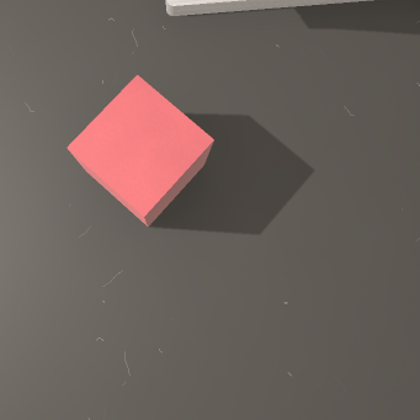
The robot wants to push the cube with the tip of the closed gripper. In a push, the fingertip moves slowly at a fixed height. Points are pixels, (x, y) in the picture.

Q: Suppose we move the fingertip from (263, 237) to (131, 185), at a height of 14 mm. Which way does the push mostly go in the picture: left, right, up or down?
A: left

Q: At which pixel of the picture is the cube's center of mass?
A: (143, 157)

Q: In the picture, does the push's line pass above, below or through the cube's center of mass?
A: Below it

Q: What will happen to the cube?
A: It slides, and turns clockwise by about 35° (seen from above).
